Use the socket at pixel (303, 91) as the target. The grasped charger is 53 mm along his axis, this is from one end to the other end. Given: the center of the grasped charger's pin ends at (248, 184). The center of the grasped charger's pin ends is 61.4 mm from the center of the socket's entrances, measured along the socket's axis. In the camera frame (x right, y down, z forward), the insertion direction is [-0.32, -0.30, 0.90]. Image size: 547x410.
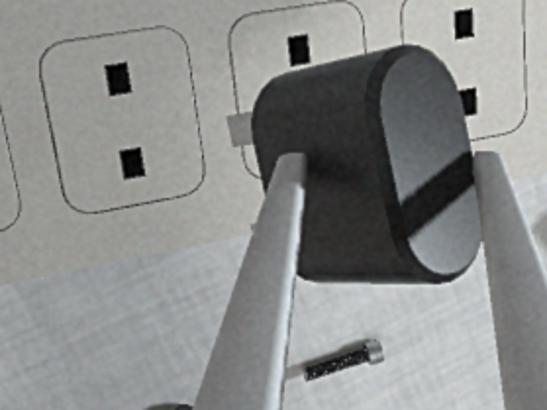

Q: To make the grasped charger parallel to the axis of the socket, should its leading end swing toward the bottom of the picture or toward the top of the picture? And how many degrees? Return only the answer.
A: 18 degrees up
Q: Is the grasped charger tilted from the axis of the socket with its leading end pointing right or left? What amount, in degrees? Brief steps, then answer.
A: Leading end at (248, 184)
50 mm back along its center line: (423, 164)
If it were straight, that would be at (318, 285)
The difference has a component of 119.5 px right
At about 5.95 px/mm, that's 119.5 / 5.95 = 20.1 mm
Its back end leans asin(20.1 / 50) = 24° that way, so its leading end points left
Answer: 24 degrees left
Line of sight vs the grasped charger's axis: 35 degrees
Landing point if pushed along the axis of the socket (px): (194, 106)
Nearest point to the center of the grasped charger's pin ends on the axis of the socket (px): (382, 162)
